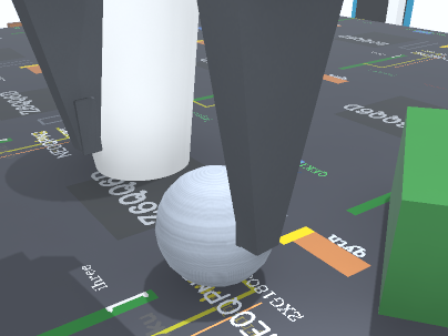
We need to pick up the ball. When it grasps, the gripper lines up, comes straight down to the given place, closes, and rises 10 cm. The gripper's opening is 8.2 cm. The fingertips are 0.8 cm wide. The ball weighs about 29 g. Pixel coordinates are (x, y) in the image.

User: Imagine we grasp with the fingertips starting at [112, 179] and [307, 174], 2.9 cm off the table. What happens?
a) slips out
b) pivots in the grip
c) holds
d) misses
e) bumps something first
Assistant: d
